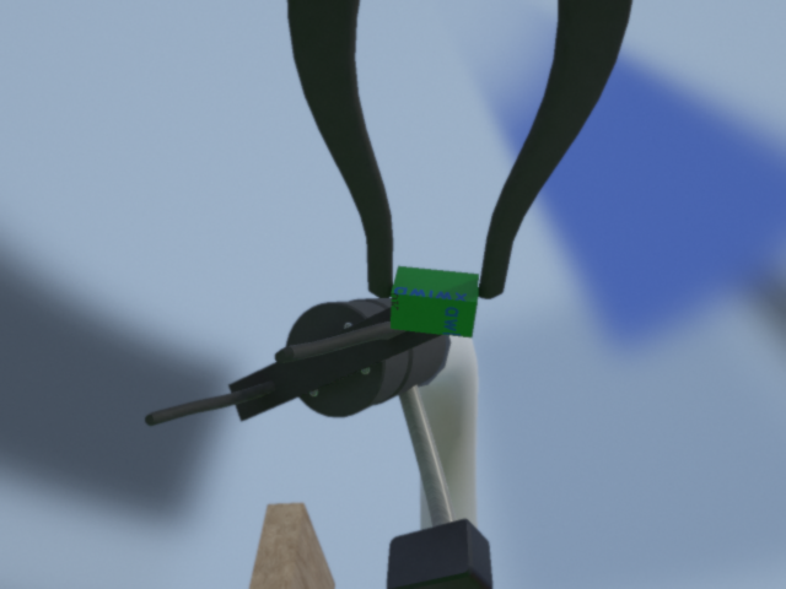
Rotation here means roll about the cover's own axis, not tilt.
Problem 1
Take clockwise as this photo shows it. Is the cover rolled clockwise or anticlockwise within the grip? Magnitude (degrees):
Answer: clockwise, 8.8°
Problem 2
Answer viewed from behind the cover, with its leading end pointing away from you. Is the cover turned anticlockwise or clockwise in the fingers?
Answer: clockwise
